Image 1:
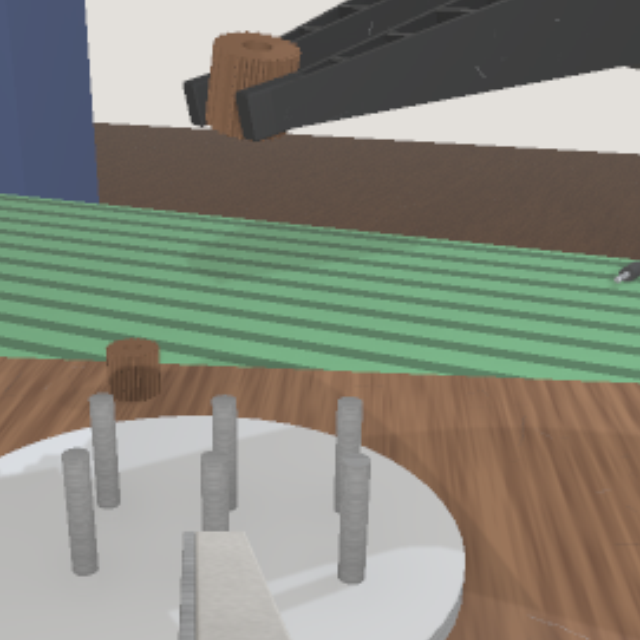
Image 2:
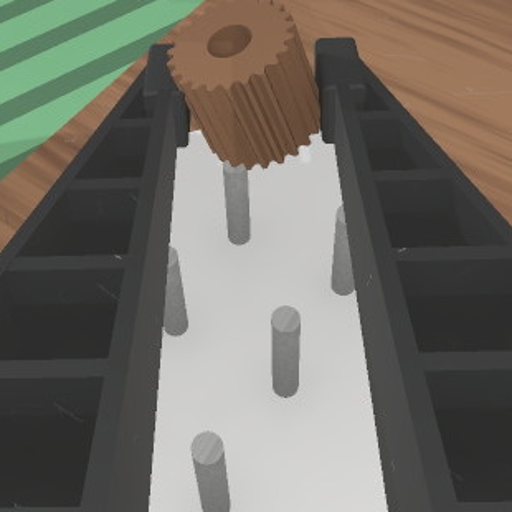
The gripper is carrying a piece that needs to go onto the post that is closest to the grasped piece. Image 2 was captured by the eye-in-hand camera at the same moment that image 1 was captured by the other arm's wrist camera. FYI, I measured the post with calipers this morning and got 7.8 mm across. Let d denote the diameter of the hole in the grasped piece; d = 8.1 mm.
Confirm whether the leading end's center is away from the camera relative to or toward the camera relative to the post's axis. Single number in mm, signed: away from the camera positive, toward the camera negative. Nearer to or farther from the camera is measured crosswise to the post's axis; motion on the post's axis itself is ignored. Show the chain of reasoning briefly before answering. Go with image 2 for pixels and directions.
Image 2: leading end at (264, 120), post at (285, 318)
Image 1: leading end at (246, 124), post at (224, 399)
Let g be the gap along the axis, d the offset away from image 2's camera, and s the offset to the right in image 2
s ≈ -4.4 mm
In image 2 it looks 36.0 mm out along the axis: 0.5 g + 0.87 d + 0.02 s = 36.0
In image 1 it looks 76.3 mm out along the axis: 0.92 g - 0.17 d + 0.37 s = 76.3
Solving: g = 83.5 mm, d = -6.5 mm
Answer: -6.5
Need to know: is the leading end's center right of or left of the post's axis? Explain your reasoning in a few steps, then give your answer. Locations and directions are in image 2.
Leading end at (264, 120), post at (285, 318)
Gap along the axis ≈ 84.0 mm
Pushed straight on, it lands at (269, 340)
Its miss has a component of 16.7 px left
Scale that way ≈ 3.81 px/mm
Offset = 16.7 / 3.81 = 4.4 mm
Answer: Left
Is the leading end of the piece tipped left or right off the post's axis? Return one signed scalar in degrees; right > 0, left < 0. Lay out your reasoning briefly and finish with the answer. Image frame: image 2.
Leading end at (264, 120)
20 mm back along its center line: (231, 46)
If it were straight, that would be at (263, 42)
The difference has a component of 31.6 px left
At about 5.78 px/mm, that's 31.6 / 5.78 = 5.5 mm
Its top leans asin(5.5 / 20) = 16° that way, so its leading end points right
Answer: +16
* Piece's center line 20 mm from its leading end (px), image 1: (256, 51)
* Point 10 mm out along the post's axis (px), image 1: (223, 370)
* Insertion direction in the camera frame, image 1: [0.02, 0.91, 0.41]
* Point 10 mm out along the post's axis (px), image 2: (286, 298)
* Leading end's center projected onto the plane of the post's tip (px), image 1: (248, 401)
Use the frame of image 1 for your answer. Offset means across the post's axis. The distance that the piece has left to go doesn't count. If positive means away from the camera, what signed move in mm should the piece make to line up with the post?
+1.3 mm
